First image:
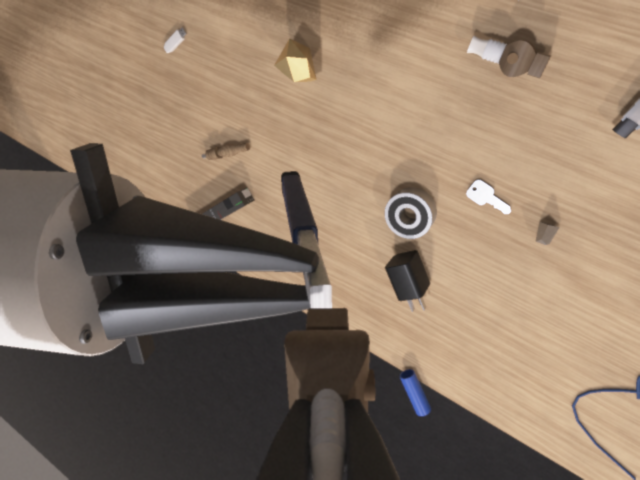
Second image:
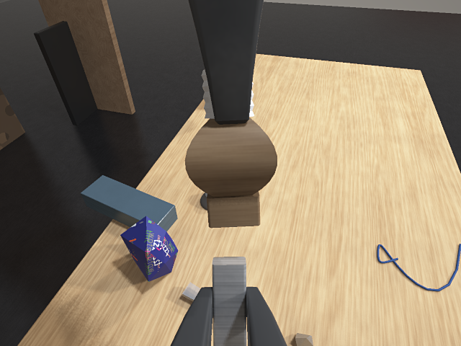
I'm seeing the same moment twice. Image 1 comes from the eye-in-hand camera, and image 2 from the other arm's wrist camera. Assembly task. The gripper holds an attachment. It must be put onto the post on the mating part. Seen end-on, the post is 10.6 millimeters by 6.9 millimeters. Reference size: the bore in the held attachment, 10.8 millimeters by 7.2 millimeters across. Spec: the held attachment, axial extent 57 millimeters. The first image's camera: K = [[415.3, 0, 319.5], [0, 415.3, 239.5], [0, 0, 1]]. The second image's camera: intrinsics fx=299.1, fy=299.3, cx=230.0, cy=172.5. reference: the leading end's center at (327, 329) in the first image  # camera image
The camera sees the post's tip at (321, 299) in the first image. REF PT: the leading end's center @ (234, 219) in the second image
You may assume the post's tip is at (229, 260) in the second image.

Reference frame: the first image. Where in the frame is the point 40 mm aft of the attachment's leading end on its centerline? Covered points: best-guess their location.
(327, 444)
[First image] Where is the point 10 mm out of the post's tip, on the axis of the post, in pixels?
(326, 317)
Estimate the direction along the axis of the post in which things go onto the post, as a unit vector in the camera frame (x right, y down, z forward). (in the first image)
[-0.15, -0.44, 0.89]
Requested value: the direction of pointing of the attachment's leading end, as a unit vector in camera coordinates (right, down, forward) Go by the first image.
[0.02, -0.41, 0.91]
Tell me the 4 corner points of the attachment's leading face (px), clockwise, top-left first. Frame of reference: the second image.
(211, 213), (257, 211), (260, 226), (208, 228)
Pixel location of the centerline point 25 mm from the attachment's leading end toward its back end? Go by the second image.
(230, 140)
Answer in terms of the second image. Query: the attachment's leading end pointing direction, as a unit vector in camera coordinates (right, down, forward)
[0.05, 0.97, 0.25]
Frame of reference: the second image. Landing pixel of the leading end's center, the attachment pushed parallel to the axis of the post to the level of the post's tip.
(234, 260)
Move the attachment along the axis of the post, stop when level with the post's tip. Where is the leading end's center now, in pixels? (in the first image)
(321, 303)
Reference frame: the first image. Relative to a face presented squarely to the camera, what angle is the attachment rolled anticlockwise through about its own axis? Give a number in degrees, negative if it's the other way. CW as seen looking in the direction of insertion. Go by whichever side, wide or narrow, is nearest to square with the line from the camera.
1.1
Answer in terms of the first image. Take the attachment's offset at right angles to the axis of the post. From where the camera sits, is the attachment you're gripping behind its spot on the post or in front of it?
Behind
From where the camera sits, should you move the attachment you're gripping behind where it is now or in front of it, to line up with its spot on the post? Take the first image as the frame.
In front
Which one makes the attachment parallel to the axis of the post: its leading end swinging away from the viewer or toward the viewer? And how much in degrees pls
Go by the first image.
Toward, 4.0°
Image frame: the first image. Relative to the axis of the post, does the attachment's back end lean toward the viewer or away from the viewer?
Toward
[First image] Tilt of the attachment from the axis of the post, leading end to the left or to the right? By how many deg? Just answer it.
Right, 8.7°
